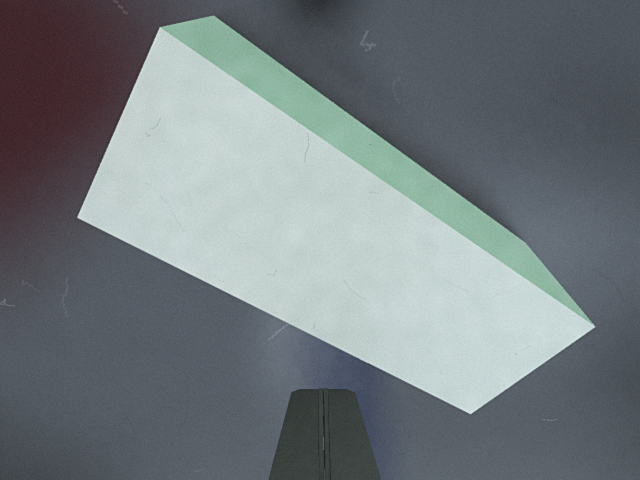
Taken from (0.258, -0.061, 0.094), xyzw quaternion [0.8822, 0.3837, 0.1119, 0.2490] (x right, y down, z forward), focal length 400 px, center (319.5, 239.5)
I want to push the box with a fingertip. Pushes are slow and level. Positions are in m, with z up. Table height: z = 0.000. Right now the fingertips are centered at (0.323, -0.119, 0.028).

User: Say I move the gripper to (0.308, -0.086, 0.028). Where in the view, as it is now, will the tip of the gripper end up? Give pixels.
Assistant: (392, 289)

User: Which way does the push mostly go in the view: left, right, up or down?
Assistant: up

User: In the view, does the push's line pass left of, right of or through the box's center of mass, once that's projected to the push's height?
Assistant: Right of it

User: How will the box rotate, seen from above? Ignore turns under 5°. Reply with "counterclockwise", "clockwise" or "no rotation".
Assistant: counterclockwise

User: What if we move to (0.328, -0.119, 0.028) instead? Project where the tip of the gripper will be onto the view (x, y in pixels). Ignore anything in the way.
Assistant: (336, 403)

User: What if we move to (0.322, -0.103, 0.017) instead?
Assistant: (365, 332)

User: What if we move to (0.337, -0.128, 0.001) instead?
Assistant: (332, 357)
